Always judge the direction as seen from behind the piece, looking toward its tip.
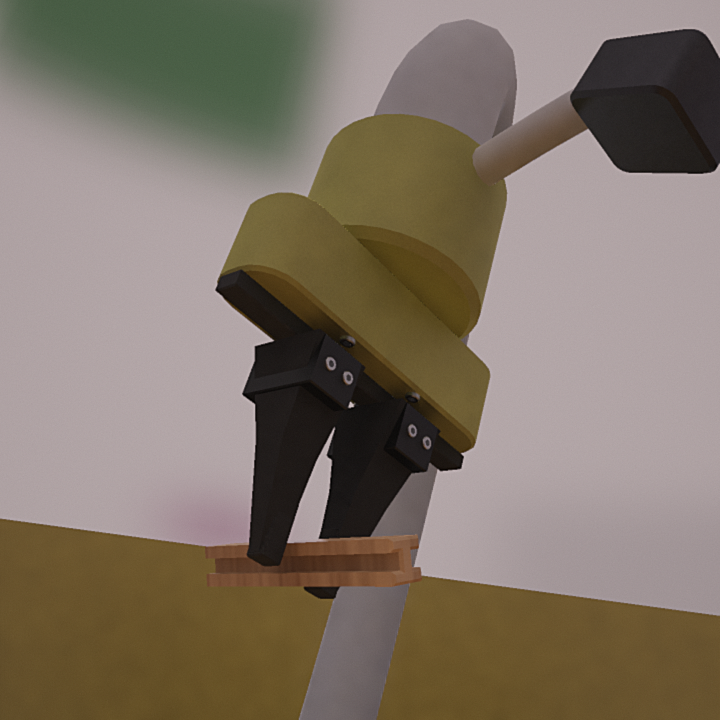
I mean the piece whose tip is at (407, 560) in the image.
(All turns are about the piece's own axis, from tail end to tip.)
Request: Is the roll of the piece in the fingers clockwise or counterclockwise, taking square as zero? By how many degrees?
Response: 29° clockwise

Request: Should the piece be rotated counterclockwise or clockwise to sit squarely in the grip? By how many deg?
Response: 29° counterclockwise
